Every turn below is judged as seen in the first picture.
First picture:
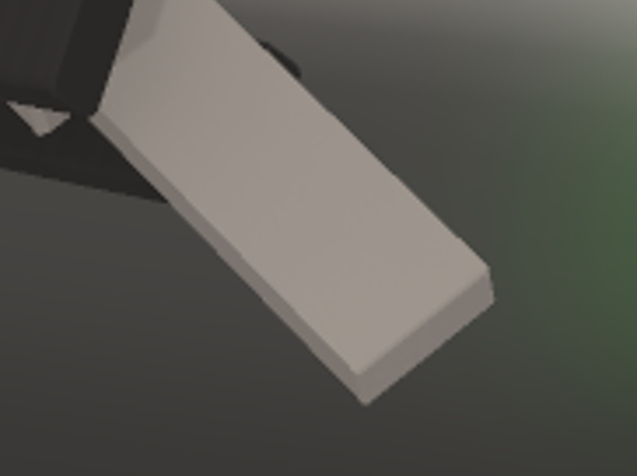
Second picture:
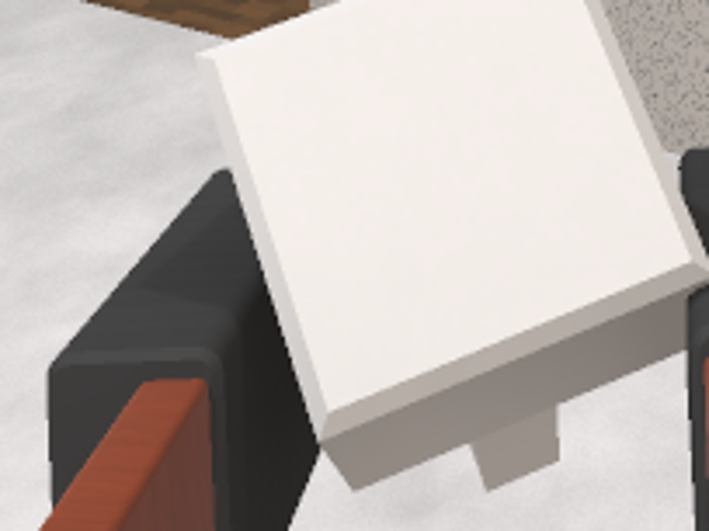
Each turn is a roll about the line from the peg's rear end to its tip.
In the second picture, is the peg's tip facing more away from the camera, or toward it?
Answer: Away
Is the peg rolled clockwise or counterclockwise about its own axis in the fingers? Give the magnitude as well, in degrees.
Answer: Clockwise, 20 degrees
